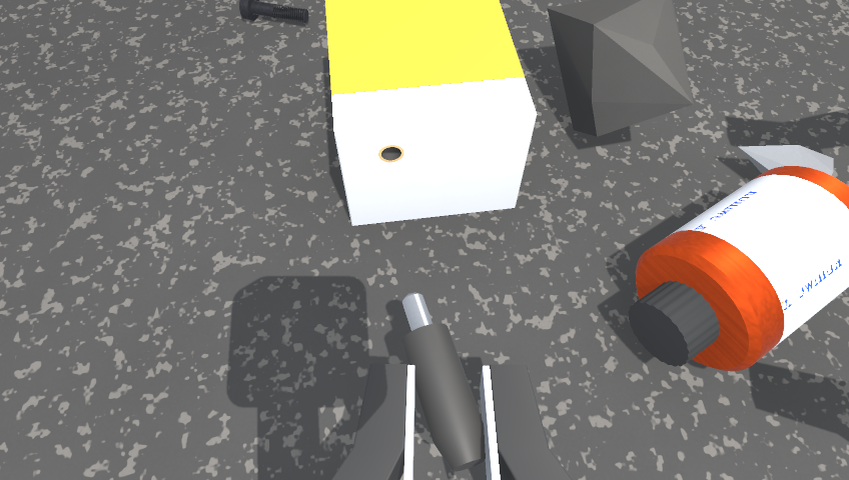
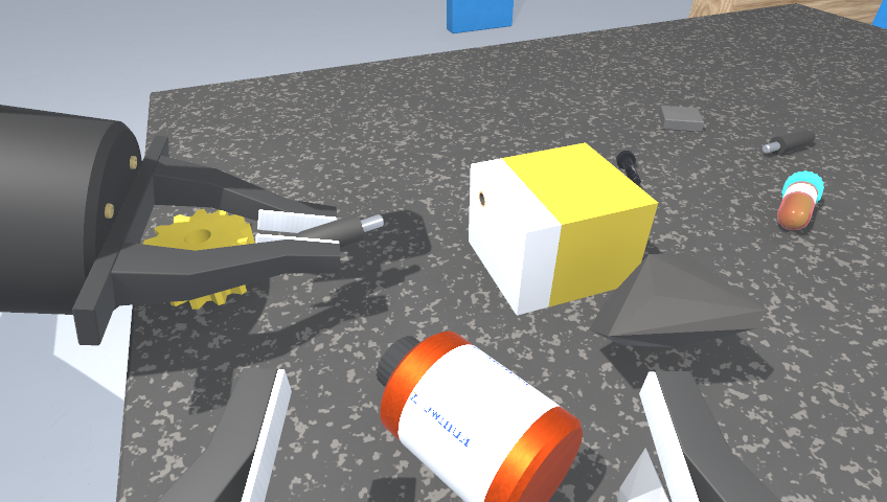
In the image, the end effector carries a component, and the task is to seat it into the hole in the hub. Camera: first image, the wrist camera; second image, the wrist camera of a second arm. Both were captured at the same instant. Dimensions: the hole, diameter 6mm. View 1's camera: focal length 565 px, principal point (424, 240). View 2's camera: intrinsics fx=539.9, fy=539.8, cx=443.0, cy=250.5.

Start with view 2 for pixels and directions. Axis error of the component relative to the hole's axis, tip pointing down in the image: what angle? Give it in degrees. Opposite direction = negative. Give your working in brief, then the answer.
Tip at (382, 219)
20 mm back along its center line: (339, 233)
If it were straight, that would be at (337, 229)
The difference has a component of 5.0 px down in the image
At about 2.33 px/mm, that's 5.0 / 2.33 = 2.1 mm
Its tail end leans asin(2.1 / 20) = 6° that way, so its tip points up in the image
Answer: -6

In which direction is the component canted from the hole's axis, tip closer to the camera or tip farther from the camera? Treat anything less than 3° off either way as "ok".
farther

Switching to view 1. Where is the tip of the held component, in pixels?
(411, 296)

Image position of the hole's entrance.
(391, 153)

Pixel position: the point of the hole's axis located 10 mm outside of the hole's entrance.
(394, 179)

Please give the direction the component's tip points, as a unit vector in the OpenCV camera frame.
[-0.31, -0.81, 0.50]

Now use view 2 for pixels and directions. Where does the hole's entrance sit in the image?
(482, 199)

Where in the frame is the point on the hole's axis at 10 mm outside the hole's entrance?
(462, 203)

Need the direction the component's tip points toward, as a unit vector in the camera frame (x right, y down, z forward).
[0.87, -0.32, 0.38]

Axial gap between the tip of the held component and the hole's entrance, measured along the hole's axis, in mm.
48.0 mm

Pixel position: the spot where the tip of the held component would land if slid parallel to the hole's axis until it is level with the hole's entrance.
(482, 199)

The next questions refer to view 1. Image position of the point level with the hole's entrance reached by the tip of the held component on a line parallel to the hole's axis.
(391, 153)

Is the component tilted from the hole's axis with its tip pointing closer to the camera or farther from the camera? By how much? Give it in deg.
1° closer

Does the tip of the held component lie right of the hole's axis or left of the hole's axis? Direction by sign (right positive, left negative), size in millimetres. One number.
+0.2
